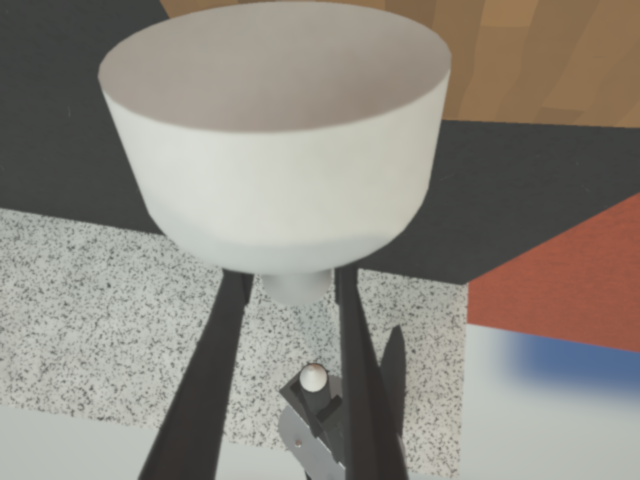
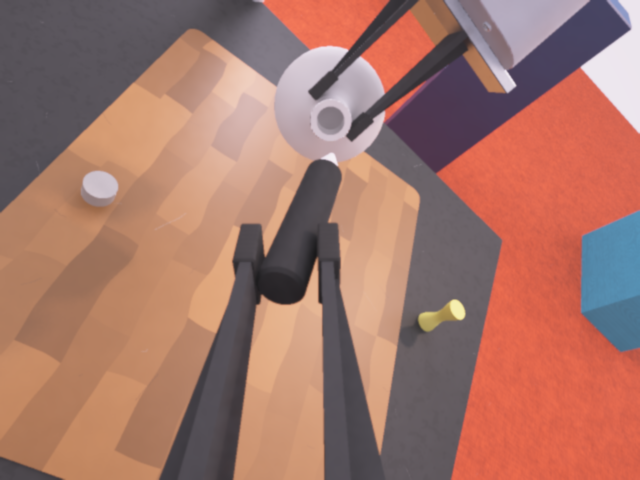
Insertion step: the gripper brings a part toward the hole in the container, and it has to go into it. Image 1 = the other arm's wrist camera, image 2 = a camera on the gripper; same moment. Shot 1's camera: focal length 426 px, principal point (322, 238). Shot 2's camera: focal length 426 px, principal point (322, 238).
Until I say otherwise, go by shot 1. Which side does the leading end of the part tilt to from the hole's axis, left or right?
Left

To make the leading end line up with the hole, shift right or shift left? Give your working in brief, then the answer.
Leading end at (311, 368), hole at (297, 279)
Gap along the axis ≈ 58.1 mm
Pushed straight in, it lands at (305, 273)
Its miss has a component of 8.2 px right
Scale that way ≈ 3.19 px/mm
Offset = 8.2 / 3.19 = 2.6 mm
Answer: Left

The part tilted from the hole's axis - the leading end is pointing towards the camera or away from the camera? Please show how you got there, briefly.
Leading end at (311, 368)
50 mm back along its center line: (317, 393)
If it were straight, that would be at (314, 421)
The difference has a component of 26.3 px away from the camera
At about 1.94 px/mm, that's 26.3 / 1.94 = 13.6 mm
Its back end leans asin(13.6 / 50) = 16° that way, so its leading end points towards the camera
Answer: Towards

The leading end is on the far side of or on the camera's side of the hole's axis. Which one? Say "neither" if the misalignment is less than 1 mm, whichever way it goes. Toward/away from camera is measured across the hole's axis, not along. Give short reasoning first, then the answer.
Leading end at (311, 368), hole at (297, 279)
Gap along the axis ≈ 58.1 mm
Pushed straight in, it lands at (305, 273)
Its miss has a component of 5.3 px away from the camera
Scale that way ≈ 2.38 px/mm
Offset = 5.3 / 2.38 = 2.2 mm
Answer: Far side
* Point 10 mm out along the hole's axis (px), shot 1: (298, 299)
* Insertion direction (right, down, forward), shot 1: [-0.01, -0.73, -0.68]
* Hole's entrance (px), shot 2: (330, 120)
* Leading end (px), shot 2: (331, 155)
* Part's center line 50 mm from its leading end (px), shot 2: (303, 228)
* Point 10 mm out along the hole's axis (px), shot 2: (330, 124)
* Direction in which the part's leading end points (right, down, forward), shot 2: [0.19, -0.59, 0.78]
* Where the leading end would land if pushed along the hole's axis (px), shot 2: (330, 127)
